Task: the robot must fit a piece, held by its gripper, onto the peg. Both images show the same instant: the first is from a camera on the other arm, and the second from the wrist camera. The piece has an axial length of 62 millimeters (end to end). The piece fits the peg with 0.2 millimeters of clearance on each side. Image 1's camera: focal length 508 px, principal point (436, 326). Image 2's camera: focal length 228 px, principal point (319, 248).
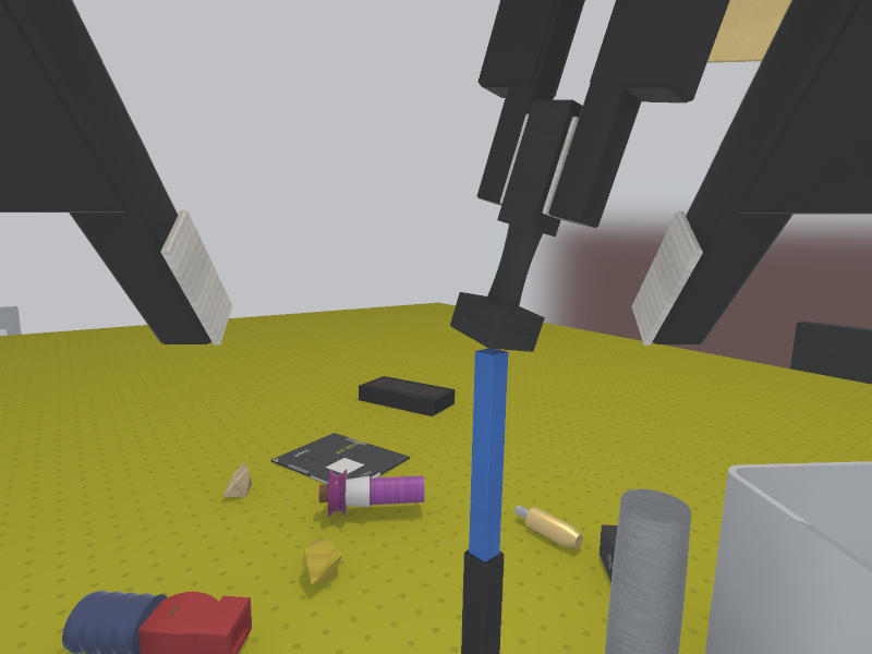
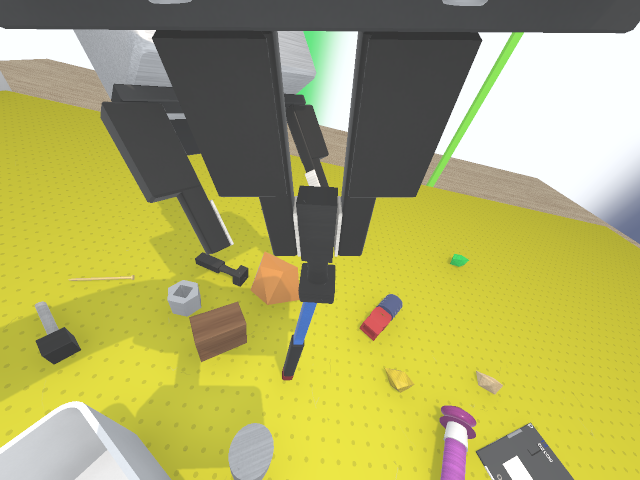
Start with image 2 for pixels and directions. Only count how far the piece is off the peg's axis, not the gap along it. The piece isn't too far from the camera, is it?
No, it isn't.

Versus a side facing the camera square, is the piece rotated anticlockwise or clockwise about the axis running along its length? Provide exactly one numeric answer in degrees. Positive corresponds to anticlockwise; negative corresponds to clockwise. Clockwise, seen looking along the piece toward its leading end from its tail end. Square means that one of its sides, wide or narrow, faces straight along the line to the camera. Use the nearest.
-4

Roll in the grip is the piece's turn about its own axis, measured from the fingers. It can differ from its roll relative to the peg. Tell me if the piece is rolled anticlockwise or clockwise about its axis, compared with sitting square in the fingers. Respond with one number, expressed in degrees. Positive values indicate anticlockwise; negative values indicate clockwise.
-4

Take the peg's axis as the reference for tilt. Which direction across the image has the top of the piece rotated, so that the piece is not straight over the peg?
Left

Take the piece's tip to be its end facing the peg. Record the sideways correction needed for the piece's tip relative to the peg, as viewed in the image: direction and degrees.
Left, 9°

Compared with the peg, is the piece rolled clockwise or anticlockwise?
clockwise

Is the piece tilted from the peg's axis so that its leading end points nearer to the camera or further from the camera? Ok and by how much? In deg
12 degrees further

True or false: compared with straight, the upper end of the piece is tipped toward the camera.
True

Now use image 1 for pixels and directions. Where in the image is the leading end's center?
(491, 338)

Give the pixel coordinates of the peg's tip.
(491, 351)

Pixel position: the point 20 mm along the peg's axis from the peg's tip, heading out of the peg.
(494, 278)

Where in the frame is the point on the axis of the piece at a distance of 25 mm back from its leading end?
(518, 250)

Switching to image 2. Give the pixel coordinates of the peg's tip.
(313, 289)

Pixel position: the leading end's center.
(317, 287)

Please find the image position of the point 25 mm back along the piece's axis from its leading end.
(317, 261)

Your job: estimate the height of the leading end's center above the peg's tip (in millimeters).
3.2

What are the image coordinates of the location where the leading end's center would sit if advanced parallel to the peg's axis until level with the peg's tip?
(316, 291)

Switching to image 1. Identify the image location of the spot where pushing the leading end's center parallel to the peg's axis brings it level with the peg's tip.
(490, 350)
